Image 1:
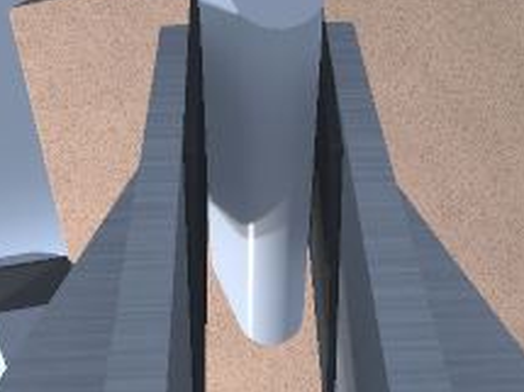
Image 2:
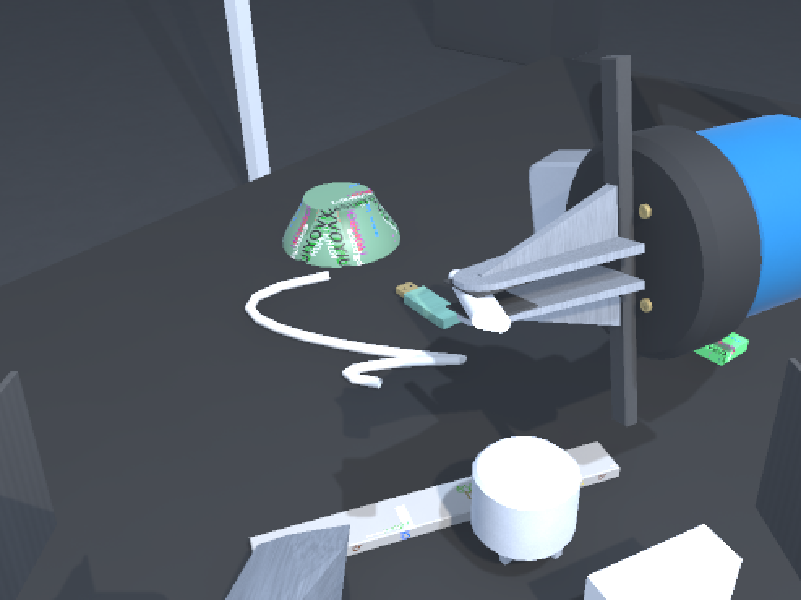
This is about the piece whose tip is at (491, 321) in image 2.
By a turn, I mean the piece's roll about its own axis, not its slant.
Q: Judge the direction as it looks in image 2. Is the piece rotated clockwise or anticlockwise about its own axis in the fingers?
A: Clockwise
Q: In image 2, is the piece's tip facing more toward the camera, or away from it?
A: Toward
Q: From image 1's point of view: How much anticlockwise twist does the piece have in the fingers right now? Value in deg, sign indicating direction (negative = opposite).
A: 22
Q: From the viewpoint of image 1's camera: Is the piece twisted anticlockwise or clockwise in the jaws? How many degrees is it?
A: Anticlockwise, 22°
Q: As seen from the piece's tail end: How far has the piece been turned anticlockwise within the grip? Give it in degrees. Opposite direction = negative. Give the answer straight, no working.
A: 22
